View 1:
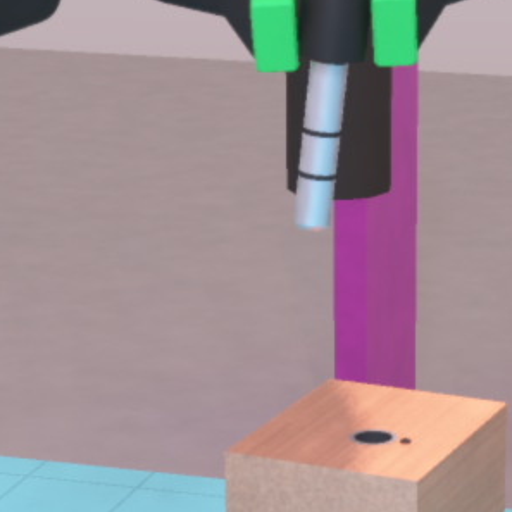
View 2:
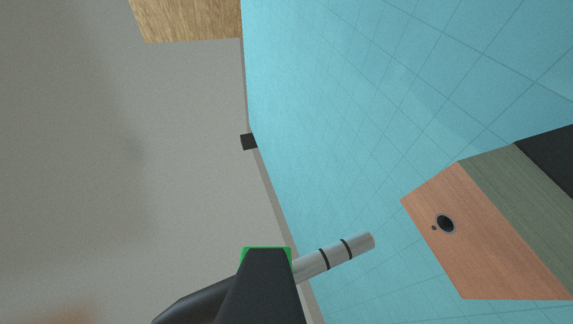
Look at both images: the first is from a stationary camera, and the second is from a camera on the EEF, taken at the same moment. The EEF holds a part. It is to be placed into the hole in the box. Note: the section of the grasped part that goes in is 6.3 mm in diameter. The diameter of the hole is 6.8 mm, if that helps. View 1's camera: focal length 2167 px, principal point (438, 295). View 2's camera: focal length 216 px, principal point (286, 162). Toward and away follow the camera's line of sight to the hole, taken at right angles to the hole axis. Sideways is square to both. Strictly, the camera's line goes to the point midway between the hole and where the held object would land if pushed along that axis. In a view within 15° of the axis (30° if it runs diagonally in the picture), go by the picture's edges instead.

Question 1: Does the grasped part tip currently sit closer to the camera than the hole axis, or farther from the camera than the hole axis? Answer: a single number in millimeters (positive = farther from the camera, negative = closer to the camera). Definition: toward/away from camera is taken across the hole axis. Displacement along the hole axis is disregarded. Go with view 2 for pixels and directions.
-9.8
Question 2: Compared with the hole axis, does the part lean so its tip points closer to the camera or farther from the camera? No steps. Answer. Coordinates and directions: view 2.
Closer
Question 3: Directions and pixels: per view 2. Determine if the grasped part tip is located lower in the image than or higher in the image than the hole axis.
Higher
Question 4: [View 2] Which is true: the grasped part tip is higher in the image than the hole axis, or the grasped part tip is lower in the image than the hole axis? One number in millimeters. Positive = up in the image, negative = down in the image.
4.5
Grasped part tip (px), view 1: (311, 227)
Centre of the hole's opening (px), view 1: (373, 437)
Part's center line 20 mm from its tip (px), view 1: (323, 113)
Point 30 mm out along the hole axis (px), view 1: (373, 274)
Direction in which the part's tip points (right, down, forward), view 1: [-0.12, 0.96, 0.27]
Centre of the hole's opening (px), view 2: (445, 223)
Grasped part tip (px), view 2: (370, 237)
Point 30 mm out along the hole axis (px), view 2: (384, 248)
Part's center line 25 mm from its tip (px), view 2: (299, 270)
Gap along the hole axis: 38.5 mm
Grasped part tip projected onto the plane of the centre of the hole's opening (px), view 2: (457, 204)
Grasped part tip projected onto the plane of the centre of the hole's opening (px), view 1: (312, 437)
